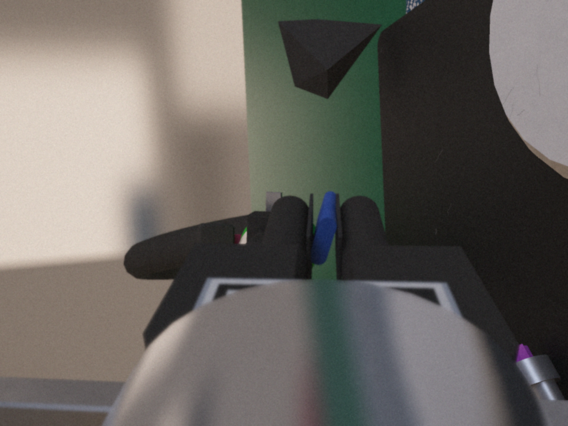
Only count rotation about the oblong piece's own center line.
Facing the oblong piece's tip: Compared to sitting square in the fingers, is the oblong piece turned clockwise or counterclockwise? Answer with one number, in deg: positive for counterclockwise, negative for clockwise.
16

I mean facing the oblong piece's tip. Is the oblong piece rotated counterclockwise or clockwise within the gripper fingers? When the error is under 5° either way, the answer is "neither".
counterclockwise

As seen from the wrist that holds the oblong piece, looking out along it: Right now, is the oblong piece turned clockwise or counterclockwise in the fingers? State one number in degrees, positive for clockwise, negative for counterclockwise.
16

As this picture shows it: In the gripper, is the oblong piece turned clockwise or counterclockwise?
clockwise
